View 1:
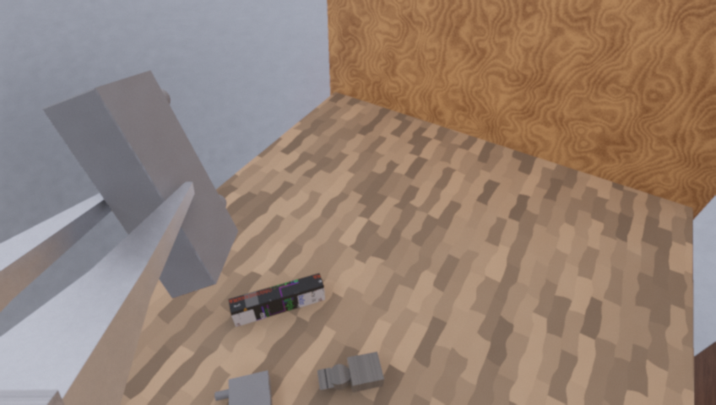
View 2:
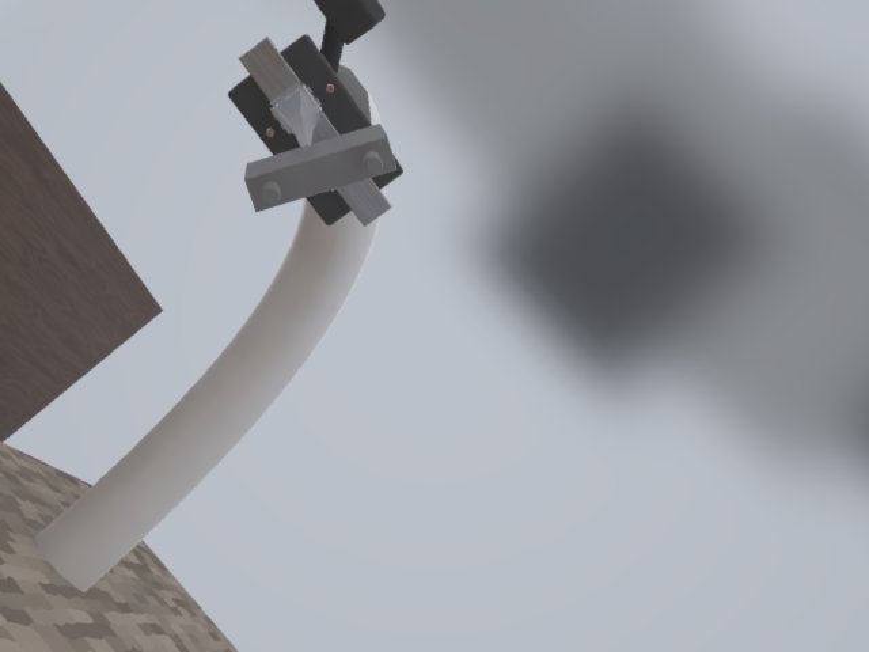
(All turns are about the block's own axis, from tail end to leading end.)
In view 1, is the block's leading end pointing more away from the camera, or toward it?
Away
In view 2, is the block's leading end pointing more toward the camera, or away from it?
Toward
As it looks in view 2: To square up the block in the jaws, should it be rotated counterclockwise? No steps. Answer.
Yes
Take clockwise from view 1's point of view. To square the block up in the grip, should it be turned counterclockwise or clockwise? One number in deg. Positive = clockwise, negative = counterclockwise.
19
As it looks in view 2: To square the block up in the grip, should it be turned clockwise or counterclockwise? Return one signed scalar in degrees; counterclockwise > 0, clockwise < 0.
19
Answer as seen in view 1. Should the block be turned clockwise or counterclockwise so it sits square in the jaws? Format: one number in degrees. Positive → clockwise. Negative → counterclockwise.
19
